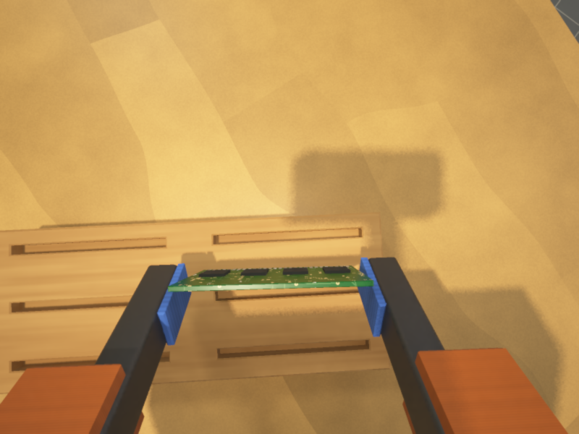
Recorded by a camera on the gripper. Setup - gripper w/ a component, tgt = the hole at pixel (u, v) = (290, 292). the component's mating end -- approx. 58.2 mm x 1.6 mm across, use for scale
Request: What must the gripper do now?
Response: Tilt the component's back end 2.5° right and 2.5° up in the image, pivoting on its leading end. Move the component 5.2 mm right and 9.2 mm down in the image. Then slide it straight in.
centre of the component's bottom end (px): (277, 269)
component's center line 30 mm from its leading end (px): (272, 282)
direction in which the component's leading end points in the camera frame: [0.01, 0.01, 1.00]
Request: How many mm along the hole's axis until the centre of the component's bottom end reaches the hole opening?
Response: Can't tell exactly from nearly end-on: about 0 to 10 mm. A look from the side would help.
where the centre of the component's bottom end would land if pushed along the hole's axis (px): (277, 269)
